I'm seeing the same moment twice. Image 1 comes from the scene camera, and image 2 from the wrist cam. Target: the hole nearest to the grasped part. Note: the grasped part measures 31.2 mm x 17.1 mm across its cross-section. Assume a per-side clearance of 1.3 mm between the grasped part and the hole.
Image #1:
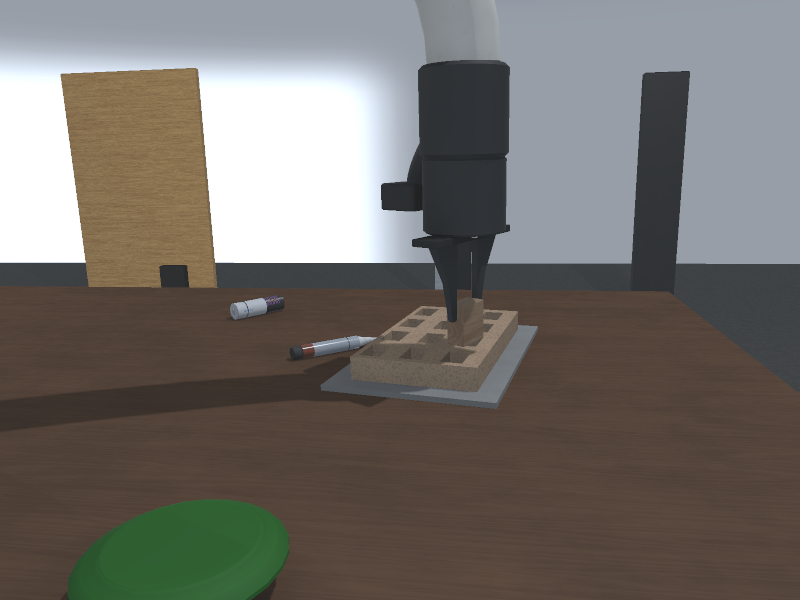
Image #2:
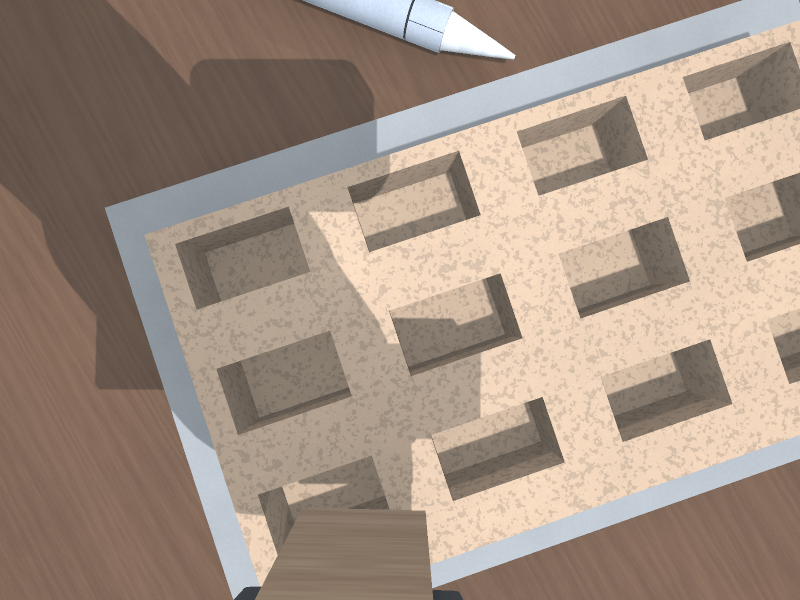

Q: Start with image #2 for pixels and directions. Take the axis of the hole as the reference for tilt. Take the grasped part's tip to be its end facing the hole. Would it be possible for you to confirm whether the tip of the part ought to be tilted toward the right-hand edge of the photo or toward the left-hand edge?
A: It ought to be tilted toward the left-hand edge.
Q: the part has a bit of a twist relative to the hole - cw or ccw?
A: cw
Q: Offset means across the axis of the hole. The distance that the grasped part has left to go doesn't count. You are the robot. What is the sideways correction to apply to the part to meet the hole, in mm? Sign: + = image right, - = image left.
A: -12 mm
